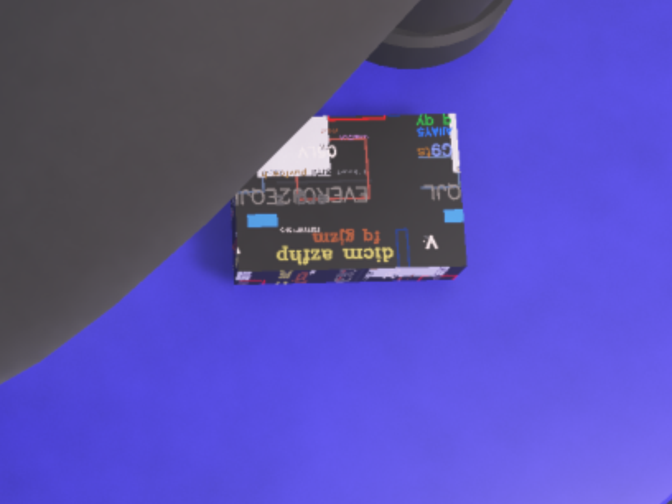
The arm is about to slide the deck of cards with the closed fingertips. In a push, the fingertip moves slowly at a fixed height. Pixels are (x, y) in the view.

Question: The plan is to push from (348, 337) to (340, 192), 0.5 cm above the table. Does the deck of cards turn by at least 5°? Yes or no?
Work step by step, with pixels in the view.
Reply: In the view, it goes mostly up.
The center of mass is at (343, 199). Projected to the push's height, it's at (341, 203).
The push's line passes through the center of mass.
Pushing up, through the center of mass, slides it with almost no turn.
Answer: No
